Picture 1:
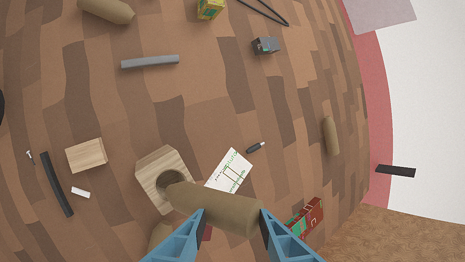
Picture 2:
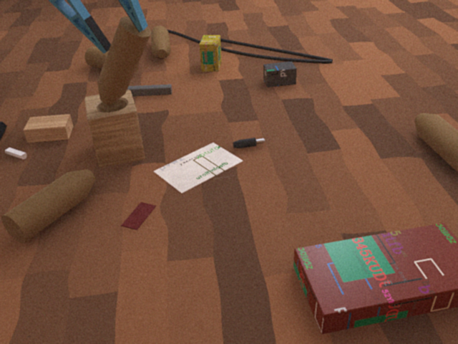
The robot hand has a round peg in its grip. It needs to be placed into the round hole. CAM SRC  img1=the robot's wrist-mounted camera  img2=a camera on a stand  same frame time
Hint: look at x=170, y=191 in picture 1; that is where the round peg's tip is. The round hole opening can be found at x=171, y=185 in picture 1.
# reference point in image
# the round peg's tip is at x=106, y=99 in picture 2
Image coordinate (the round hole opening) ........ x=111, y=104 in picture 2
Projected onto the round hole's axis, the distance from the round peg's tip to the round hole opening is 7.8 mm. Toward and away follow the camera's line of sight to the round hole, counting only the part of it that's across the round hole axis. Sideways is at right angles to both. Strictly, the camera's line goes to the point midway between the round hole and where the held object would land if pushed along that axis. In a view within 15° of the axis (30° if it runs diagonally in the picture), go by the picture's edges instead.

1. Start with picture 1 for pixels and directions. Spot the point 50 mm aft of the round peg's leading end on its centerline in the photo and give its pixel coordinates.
x=207, y=205

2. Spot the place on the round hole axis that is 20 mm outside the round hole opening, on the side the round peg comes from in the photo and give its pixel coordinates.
x=174, y=191

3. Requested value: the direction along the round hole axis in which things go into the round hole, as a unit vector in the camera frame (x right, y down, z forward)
[-0.47, -0.02, 0.88]

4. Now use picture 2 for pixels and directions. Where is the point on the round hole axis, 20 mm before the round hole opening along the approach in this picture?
x=107, y=87

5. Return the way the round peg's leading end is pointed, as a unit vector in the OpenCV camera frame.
[-0.46, 0.65, 0.61]

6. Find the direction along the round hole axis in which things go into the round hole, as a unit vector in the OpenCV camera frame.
[0.04, 0.81, 0.58]

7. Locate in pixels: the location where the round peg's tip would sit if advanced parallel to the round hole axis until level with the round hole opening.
x=108, y=105

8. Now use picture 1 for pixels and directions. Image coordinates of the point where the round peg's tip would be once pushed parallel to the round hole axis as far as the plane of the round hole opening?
x=169, y=189

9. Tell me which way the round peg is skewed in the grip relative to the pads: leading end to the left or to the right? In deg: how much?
left, 59°

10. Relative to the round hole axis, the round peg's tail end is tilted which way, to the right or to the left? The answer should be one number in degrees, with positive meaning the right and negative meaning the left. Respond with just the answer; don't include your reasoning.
27

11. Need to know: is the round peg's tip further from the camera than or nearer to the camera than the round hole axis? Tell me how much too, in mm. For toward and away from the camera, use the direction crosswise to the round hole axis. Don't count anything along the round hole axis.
further, 2.8 mm

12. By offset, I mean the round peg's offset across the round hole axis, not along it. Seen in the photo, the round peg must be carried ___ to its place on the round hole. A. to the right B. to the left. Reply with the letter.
A

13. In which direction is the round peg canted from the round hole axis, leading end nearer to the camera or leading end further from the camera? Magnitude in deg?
nearer, 15°

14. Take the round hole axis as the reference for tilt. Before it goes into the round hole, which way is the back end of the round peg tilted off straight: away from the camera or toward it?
The back end is tilted 15° away from the camera.
